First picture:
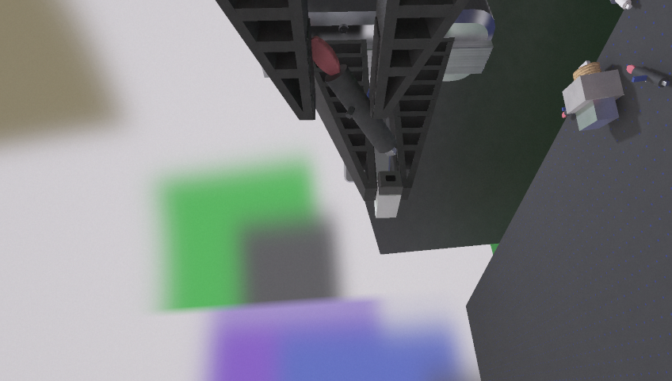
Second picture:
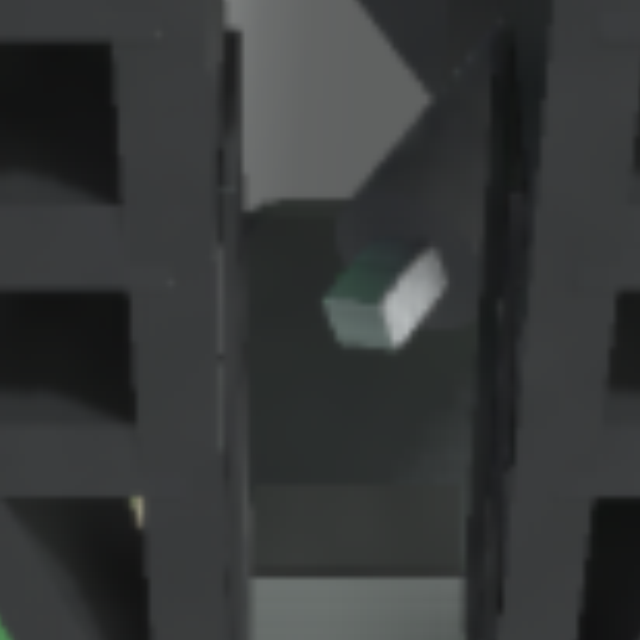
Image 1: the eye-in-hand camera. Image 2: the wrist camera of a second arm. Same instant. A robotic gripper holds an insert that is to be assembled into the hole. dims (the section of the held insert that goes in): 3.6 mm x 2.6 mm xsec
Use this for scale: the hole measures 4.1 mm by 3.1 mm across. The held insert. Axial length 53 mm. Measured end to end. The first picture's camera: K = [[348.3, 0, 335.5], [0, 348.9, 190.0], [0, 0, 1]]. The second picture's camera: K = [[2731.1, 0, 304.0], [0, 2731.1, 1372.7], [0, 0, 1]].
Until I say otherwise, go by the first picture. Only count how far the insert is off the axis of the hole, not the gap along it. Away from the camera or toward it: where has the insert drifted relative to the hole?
Away from it

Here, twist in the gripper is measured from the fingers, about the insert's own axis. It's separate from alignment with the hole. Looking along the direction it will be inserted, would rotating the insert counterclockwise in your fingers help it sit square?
Yes

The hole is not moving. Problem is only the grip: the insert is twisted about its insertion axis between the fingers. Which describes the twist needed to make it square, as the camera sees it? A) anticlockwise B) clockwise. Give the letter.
A

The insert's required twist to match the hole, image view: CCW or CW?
CCW

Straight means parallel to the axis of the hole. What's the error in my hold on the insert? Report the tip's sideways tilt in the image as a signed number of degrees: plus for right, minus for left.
33.2°

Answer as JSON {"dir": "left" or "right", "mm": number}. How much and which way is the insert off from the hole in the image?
{"dir": "left", "mm": 1.1}

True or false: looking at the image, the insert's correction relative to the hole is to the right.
True

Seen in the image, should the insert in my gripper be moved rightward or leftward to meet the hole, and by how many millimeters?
Rightward, 1.1 mm
